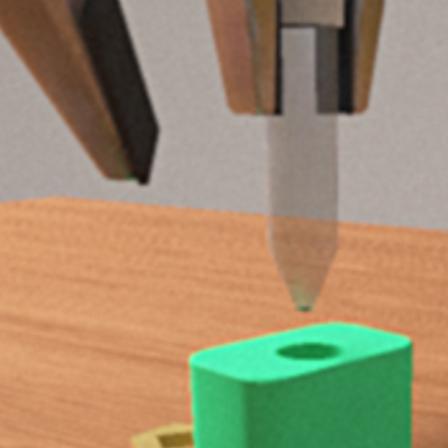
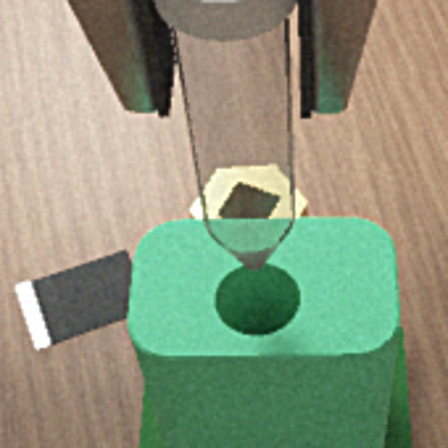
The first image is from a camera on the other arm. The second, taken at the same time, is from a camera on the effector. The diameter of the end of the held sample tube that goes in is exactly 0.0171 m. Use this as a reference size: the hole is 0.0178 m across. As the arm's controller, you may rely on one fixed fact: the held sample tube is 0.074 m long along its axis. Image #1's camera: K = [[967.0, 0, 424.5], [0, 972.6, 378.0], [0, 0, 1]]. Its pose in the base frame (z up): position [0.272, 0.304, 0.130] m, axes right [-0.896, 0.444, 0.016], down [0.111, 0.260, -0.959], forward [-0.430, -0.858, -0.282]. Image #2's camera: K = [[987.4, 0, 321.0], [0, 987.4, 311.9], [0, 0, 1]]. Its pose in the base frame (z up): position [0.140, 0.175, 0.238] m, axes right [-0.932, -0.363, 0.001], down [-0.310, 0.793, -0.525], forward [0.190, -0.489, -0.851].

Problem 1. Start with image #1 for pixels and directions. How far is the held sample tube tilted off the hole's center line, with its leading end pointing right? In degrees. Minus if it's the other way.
0
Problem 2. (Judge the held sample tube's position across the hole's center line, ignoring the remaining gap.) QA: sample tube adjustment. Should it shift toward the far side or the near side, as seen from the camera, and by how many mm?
Near side, 1.4 mm
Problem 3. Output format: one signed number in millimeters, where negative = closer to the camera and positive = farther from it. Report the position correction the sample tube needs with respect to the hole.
-1.4
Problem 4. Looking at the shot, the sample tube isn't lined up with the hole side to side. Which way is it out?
Left
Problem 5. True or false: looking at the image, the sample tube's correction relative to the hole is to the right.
True
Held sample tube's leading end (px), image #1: (304, 309)
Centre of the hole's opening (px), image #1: (310, 351)
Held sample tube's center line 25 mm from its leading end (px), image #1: (302, 208)
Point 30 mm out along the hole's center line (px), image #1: (308, 232)
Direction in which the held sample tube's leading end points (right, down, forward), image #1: [-0.02, 0.96, 0.28]
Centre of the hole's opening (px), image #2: (257, 298)
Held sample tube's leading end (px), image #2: (254, 261)
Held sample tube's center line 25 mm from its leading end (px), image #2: (246, 180)
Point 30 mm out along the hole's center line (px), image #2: (248, 209)
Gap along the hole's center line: 10.6 mm
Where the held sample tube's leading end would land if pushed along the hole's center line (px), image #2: (257, 290)
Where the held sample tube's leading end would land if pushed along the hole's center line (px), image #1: (305, 350)
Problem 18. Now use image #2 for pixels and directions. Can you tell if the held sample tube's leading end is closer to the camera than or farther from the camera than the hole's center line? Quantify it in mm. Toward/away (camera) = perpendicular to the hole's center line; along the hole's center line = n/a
1.9 mm farther
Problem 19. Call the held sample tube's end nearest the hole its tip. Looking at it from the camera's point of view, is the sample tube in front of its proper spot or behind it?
behind
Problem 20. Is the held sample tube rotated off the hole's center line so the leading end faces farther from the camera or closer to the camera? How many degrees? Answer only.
0 degrees
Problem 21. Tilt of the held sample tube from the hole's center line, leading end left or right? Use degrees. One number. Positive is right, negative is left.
0
